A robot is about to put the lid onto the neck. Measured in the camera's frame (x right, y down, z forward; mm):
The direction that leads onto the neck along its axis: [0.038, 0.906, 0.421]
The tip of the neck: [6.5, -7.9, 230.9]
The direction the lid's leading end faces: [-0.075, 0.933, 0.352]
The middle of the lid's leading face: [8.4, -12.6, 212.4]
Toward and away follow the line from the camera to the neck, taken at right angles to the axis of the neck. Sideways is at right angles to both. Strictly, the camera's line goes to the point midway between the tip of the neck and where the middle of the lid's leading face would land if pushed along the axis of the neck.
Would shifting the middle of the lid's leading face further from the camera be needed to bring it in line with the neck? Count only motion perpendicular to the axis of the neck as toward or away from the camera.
Yes
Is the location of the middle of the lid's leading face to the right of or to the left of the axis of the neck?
Right
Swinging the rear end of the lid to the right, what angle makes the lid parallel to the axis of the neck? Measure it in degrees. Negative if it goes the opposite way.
-6.4
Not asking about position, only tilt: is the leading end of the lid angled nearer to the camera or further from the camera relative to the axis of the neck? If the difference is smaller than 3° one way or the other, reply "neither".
Nearer
